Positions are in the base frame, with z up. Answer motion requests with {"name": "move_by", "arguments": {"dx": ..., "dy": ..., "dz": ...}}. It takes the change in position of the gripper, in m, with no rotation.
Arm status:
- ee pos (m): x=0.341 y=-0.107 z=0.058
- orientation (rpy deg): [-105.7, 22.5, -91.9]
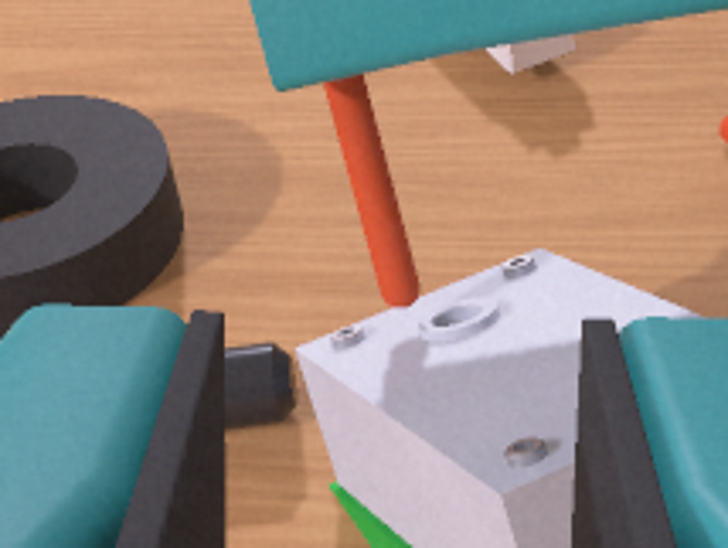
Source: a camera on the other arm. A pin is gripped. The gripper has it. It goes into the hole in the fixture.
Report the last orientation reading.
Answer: [-105.7, 22.5, -91.9]

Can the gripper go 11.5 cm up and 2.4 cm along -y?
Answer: {"name": "move_by", "arguments": {"dx": 0.000, "dy": -0.024, "dz": 0.115}}
